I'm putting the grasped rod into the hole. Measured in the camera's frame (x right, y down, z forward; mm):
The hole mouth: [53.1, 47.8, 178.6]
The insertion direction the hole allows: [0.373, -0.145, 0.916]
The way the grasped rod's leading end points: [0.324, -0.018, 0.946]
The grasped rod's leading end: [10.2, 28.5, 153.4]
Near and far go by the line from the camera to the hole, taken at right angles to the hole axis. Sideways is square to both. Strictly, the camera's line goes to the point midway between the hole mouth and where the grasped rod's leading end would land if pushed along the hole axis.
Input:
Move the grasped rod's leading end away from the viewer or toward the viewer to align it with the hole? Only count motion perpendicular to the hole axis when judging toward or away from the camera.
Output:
away

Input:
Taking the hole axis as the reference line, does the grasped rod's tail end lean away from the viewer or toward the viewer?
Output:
toward

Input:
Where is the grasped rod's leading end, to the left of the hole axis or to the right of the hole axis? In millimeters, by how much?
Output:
left, 38.4 mm
